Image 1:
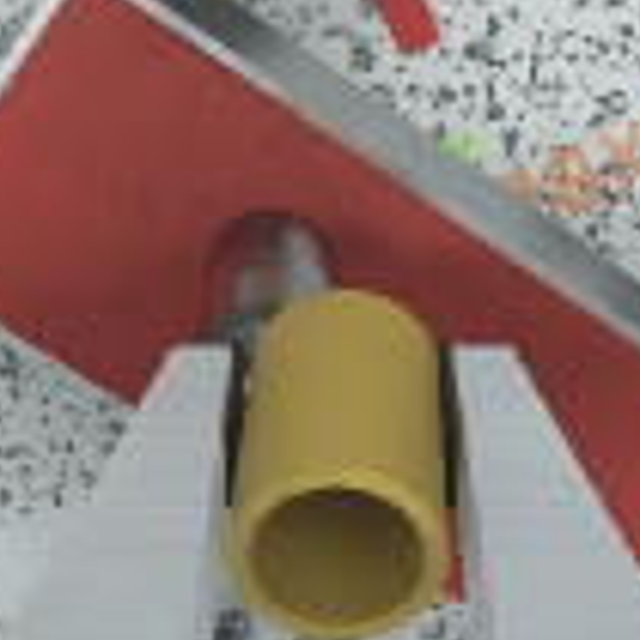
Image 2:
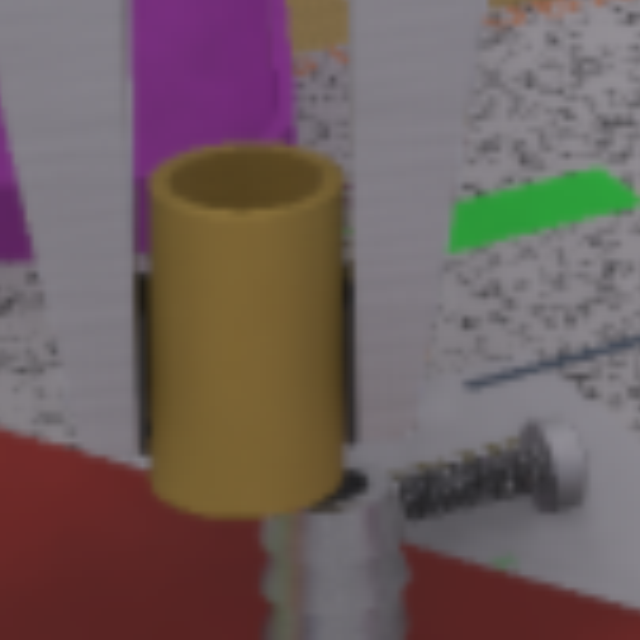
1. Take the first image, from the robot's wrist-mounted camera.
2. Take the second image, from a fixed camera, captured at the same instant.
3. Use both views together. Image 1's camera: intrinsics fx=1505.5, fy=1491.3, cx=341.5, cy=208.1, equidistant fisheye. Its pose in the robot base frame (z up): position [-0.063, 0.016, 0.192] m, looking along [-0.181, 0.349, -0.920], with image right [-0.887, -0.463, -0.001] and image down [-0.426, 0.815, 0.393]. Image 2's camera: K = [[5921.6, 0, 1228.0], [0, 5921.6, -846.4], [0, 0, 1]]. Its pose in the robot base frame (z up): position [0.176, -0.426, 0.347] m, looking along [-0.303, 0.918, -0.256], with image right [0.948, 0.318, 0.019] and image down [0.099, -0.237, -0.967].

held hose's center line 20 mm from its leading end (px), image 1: (340, 472)
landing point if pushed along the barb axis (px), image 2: (247, 481)
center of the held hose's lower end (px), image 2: (247, 477)
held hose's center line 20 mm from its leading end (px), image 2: (246, 303)
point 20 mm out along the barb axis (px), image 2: (328, 313)
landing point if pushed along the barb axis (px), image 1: (344, 367)
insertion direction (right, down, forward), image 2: [-0.02, 0.97, 0.26]
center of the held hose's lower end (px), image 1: (344, 369)
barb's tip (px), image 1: (263, 352)
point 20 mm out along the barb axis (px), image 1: (254, 448)
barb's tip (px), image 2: (332, 484)
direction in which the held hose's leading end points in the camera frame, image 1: [0.02, -0.42, 0.91]
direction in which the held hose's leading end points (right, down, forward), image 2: [-0.04, 0.97, 0.23]
